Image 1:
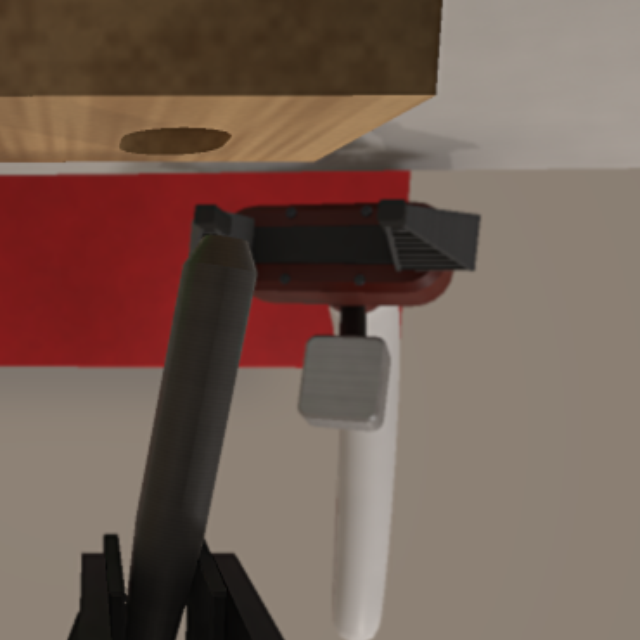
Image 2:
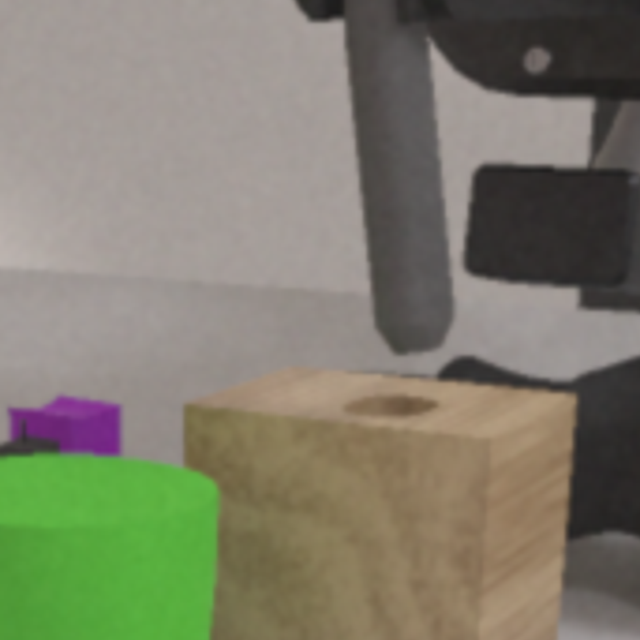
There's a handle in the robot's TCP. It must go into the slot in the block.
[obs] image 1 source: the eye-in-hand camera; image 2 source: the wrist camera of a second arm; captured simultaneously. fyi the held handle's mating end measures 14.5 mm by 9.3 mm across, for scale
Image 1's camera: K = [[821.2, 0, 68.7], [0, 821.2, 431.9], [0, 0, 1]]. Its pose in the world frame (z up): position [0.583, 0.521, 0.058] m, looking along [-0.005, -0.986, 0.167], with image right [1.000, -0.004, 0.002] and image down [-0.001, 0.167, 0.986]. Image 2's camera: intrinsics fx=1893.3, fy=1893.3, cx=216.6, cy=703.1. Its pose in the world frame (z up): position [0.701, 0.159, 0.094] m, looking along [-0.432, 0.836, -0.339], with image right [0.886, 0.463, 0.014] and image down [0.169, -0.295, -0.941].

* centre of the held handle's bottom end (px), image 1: (224, 239)
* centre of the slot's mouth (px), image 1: (173, 142)
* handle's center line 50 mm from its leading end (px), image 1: (156, 590)
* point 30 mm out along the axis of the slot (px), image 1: (168, 393)
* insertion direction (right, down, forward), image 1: [0.00, -0.99, -0.17]
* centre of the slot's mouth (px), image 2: (390, 405)
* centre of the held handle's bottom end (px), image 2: (418, 350)
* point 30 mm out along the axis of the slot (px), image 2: (400, 196)
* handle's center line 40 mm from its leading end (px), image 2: (388, 49)
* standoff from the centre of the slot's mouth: 11 mm
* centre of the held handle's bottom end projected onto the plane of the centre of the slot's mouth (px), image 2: (414, 425)
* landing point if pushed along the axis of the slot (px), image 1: (227, 158)

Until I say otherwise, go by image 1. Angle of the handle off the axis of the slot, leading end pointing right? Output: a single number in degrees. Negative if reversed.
9

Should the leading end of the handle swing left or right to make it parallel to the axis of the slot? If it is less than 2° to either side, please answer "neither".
left

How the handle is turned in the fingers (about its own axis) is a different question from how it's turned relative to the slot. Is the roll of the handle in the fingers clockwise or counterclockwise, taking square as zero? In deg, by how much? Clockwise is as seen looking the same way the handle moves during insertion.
0°

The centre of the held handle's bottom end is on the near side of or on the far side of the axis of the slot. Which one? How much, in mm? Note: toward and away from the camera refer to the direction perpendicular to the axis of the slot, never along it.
far side, 13 mm

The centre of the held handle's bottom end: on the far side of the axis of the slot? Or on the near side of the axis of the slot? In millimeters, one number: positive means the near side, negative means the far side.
-13
